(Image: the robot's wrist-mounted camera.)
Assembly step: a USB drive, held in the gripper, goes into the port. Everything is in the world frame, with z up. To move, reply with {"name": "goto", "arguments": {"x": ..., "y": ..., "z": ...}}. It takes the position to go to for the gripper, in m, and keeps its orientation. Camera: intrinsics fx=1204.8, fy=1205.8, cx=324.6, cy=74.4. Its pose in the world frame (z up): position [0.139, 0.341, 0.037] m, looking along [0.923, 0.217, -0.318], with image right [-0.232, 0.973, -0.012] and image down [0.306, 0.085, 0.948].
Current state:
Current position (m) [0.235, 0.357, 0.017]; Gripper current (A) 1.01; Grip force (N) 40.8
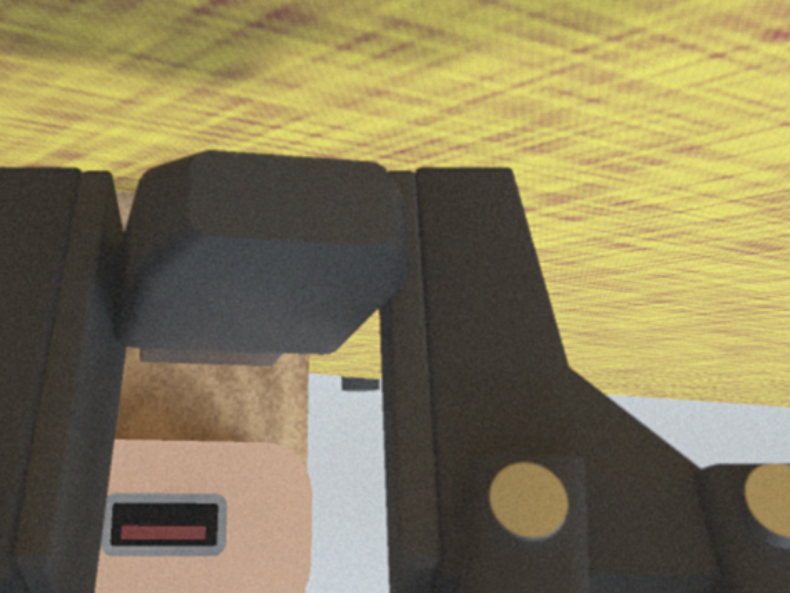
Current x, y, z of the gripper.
[0.235, 0.357, 0.017]
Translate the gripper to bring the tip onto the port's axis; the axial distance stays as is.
{"name": "goto", "arguments": {"x": 0.235, "y": 0.358, "z": 0.034}}
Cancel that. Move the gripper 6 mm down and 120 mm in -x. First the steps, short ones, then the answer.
Now at [0.235, 0.357, 0.017]
Move by [-0.120, 0.000, -0.006]
x: 0.235 - 0.120 = 0.115
y: 0.357 + 0.000 = 0.357
z: 0.017 - 0.006 = 0.011
Final answer: {"name": "goto", "arguments": {"x": 0.115, "y": 0.357, "z": 0.011}}
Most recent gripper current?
1.01 A
